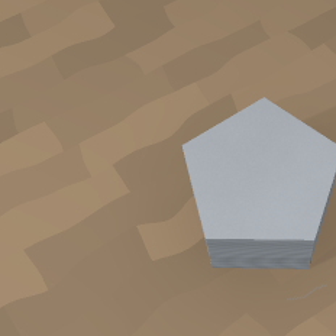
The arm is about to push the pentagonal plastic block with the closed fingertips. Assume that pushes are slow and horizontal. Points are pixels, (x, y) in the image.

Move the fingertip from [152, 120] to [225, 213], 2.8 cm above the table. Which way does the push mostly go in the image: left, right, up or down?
down

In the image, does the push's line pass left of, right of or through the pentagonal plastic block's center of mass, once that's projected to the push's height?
Left of it

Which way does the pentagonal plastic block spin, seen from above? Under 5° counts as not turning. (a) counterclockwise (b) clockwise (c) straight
a
